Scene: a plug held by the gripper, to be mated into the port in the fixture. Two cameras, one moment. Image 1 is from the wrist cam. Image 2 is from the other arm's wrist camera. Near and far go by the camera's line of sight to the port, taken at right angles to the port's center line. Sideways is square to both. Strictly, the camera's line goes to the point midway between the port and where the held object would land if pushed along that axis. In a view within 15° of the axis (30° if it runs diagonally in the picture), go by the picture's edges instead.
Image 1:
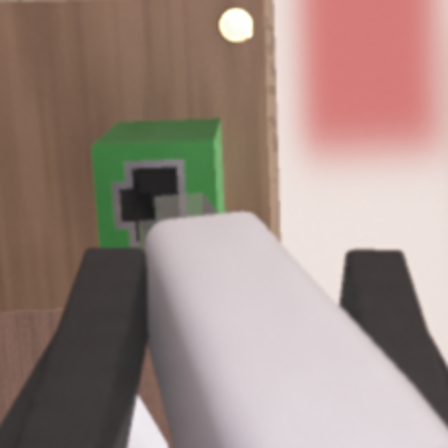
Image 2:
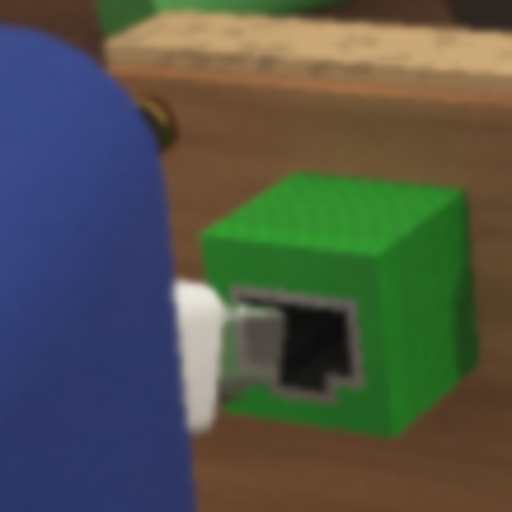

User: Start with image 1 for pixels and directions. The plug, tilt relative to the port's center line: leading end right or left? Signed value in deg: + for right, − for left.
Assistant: -17
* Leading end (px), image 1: [178, 233]
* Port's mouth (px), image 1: [156, 204]
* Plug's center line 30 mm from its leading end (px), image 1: [242, 354]
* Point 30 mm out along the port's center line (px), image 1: [112, 296]
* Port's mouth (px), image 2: [296, 336]
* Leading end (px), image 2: [230, 336]
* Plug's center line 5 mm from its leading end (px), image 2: [202, 341]
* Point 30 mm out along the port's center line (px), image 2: [127, 463]
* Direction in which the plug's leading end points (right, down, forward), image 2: [0.45, -0.19, 0.87]
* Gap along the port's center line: 12.0 mm
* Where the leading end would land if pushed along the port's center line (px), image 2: [294, 290]
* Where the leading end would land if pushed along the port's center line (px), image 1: [188, 204]
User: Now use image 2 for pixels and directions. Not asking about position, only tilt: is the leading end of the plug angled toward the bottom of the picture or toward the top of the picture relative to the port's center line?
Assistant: Down
